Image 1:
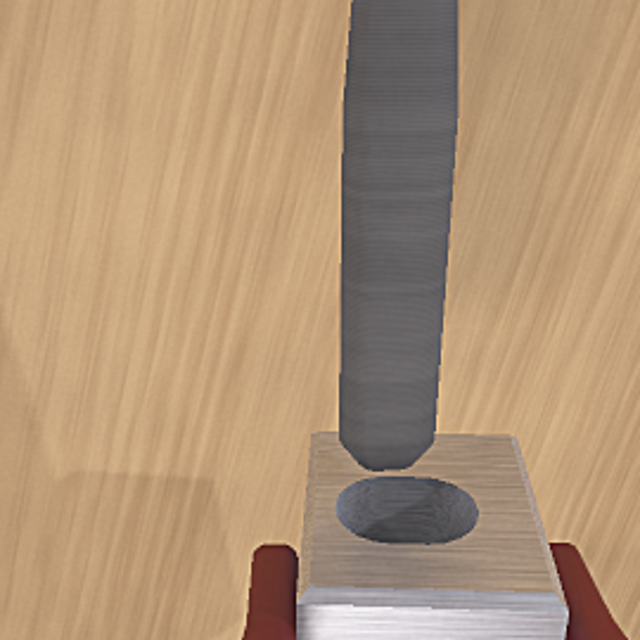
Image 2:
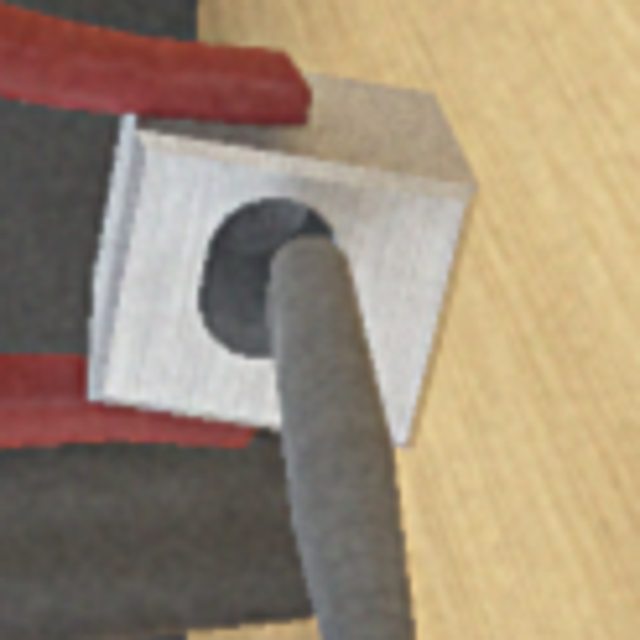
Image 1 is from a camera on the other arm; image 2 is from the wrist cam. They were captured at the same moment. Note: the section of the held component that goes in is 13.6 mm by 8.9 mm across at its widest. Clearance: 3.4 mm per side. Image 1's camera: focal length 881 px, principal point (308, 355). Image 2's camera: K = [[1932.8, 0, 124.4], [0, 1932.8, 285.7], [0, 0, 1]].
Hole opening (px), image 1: (406, 508)
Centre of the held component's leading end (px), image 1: (385, 459)
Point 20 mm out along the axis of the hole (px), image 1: (413, 386)
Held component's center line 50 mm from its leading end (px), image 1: (400, 103)
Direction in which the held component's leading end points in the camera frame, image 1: [0.01, 0.88, 0.47]
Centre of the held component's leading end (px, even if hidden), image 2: (306, 279)
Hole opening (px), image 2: (268, 280)
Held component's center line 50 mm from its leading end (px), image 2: (344, 490)
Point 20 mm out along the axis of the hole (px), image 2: (280, 350)
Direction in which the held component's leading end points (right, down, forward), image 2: [0.02, -0.37, 0.93]
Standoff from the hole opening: 0.0060 m
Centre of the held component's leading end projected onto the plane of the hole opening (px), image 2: (302, 260)
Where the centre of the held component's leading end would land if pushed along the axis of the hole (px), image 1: (384, 494)
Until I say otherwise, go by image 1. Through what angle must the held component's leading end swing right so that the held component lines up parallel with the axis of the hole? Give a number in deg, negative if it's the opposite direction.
0.1
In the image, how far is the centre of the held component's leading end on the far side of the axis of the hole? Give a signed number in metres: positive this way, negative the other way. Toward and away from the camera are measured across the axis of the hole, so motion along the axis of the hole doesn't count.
0.0031
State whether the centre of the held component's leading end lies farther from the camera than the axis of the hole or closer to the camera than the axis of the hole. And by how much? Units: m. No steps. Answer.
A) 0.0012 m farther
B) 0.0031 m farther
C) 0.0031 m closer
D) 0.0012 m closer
B
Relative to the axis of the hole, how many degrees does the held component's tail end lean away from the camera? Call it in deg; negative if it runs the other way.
-0.7
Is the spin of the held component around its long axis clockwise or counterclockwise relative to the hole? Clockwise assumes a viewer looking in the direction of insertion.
Counterclockwise
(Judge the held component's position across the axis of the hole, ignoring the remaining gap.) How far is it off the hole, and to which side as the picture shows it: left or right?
3.3 mm to the left
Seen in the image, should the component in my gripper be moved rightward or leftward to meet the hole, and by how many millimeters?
Rightward, 3.3 mm
